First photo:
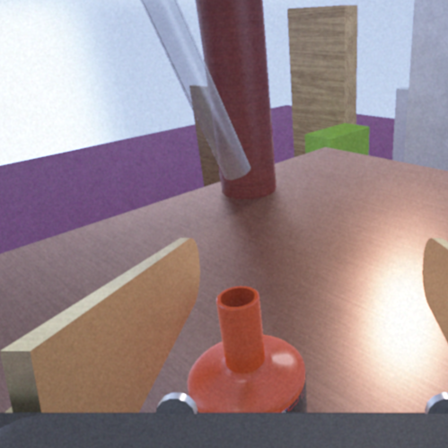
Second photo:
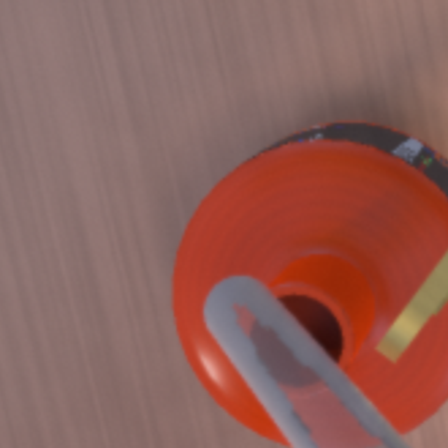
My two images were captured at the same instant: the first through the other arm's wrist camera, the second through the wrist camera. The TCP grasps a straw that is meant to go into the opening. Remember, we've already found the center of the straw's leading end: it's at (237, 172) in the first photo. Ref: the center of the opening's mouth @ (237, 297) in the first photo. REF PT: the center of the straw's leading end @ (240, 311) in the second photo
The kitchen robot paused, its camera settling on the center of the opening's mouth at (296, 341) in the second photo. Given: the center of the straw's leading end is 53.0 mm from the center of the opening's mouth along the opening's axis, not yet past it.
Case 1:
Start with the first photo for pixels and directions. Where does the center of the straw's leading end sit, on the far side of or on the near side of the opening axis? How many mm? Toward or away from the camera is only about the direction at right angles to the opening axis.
near side, 11.7 mm

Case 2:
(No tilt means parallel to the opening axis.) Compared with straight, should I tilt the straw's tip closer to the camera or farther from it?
Closer to the camera.

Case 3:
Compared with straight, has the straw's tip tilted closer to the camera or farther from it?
Farther from the camera.

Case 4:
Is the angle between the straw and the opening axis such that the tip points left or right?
right
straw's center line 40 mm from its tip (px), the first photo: (177, 40)
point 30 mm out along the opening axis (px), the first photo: (228, 226)
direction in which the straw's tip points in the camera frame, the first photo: [0.30, 0.78, 0.55]
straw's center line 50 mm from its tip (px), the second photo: (323, 414)
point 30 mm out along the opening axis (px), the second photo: (266, 380)
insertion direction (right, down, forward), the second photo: [0.00, -0.27, 0.96]
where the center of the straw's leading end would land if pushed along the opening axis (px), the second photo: (298, 251)
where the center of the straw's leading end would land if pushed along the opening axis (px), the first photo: (252, 312)
